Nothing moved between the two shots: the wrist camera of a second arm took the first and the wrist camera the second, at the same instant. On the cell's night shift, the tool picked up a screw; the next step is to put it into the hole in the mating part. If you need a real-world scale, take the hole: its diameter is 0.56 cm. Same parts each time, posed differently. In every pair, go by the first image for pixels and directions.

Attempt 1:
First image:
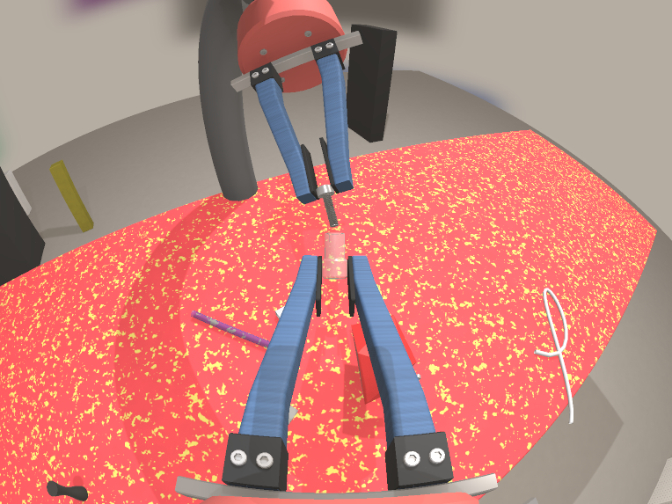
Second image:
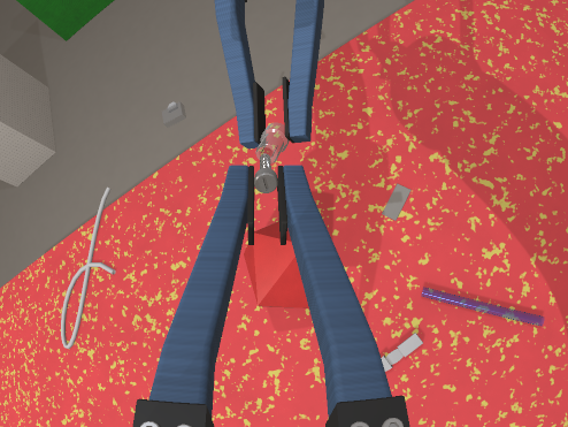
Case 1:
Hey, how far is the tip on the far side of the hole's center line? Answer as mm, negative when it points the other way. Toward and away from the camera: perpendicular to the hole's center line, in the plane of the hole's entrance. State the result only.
0
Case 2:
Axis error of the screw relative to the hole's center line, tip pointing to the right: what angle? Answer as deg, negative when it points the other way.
15
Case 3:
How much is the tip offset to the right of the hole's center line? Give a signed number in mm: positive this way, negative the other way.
0
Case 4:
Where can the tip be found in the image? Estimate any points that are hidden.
[334, 226]

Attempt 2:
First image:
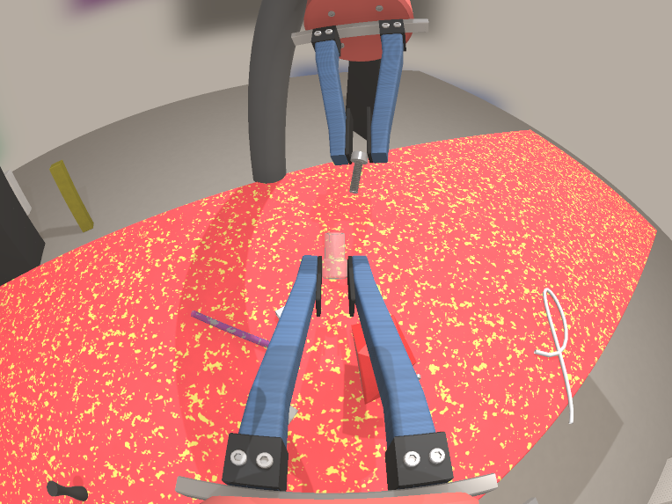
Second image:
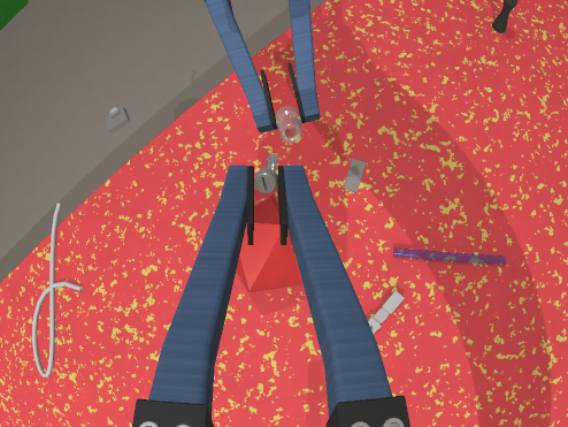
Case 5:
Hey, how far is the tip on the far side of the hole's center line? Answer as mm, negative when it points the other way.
0
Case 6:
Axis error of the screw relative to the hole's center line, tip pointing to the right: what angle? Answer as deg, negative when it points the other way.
-10
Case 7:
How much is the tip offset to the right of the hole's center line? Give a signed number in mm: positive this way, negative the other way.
10
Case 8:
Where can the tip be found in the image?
[353, 192]

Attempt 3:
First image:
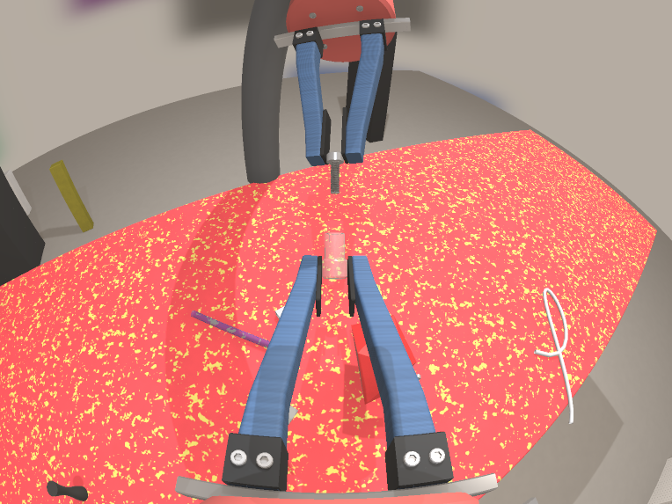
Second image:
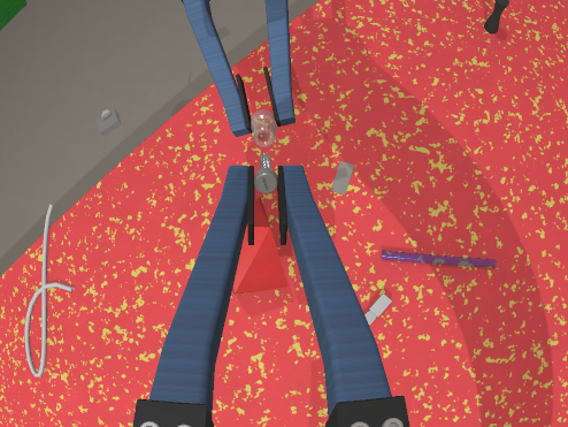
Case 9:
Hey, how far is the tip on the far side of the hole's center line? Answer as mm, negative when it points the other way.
0
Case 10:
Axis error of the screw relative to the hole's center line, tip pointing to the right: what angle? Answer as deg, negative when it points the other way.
0
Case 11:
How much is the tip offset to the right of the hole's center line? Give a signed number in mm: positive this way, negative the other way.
0
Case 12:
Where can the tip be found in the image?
[335, 193]
